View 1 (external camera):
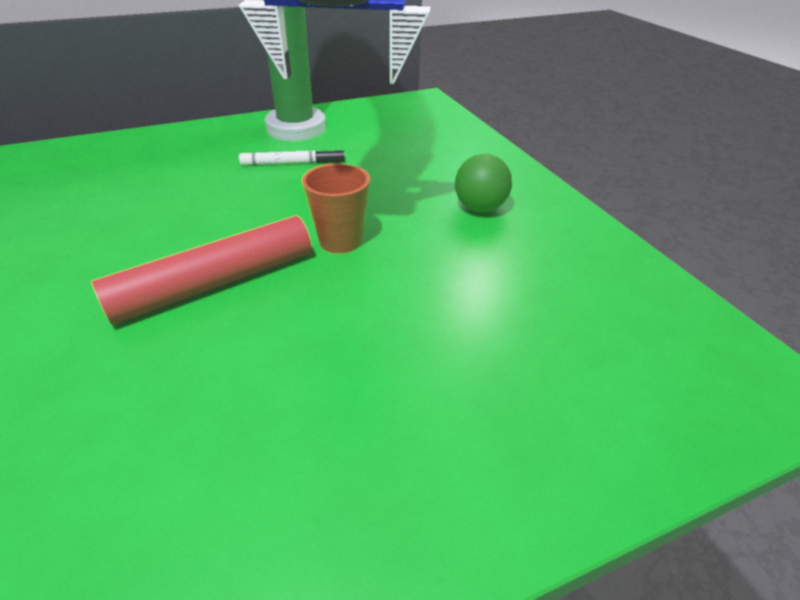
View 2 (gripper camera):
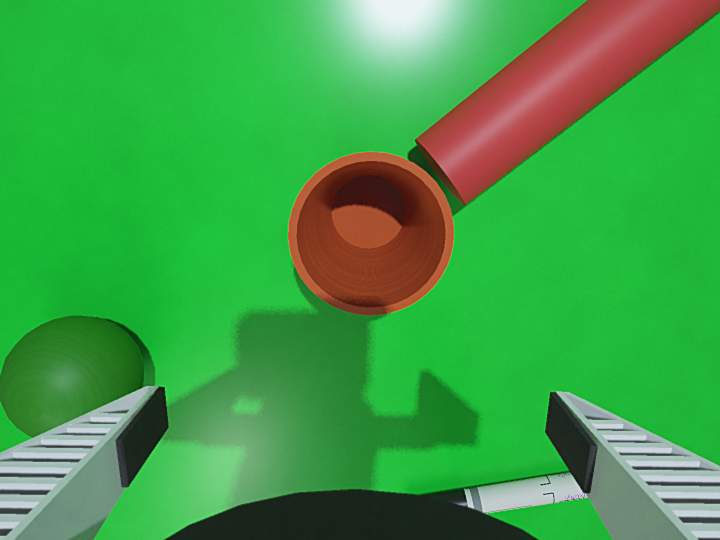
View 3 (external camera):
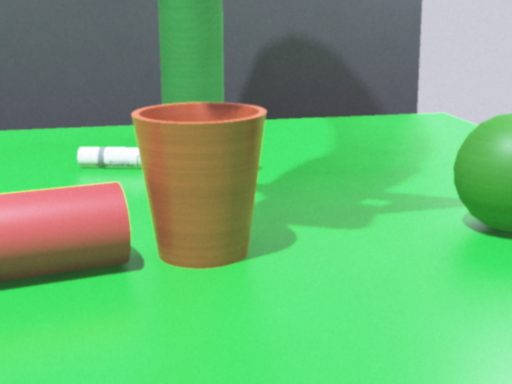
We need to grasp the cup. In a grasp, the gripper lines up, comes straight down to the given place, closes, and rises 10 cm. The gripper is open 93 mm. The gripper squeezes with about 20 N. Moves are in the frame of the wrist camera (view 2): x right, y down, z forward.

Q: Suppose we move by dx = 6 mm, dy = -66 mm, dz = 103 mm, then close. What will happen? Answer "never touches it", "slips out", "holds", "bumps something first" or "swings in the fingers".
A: holds

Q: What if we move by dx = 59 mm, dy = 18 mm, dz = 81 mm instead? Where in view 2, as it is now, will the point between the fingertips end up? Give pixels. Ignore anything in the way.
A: (500, 396)
